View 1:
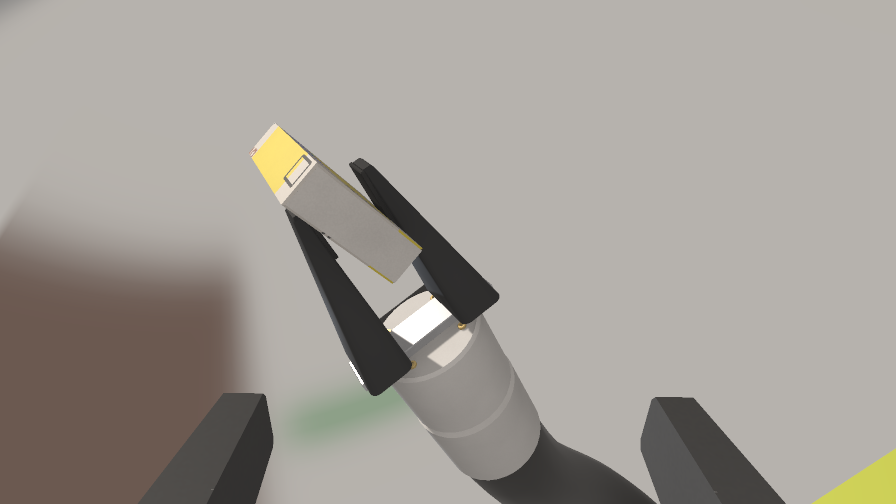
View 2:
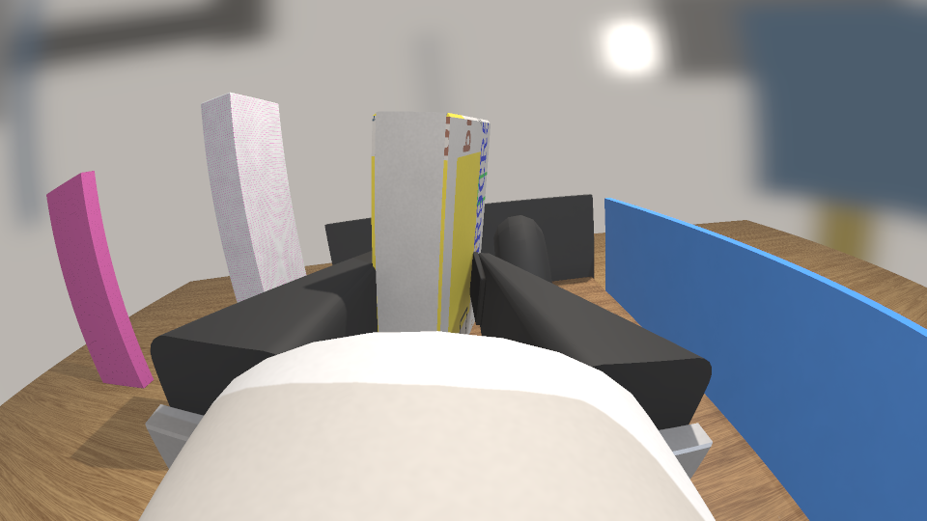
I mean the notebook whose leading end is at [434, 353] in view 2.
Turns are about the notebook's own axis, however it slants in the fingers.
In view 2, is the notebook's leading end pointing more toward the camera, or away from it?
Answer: Away

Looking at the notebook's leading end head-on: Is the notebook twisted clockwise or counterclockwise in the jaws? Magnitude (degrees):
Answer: Counterclockwise, 17°

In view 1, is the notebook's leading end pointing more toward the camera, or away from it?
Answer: Toward

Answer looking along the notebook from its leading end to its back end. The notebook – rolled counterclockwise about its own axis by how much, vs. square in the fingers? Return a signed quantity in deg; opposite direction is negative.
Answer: 17

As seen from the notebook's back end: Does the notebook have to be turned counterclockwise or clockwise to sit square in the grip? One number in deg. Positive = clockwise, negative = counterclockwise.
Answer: -17

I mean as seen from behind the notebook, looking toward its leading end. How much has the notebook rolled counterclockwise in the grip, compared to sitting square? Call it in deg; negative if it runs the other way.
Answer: -17
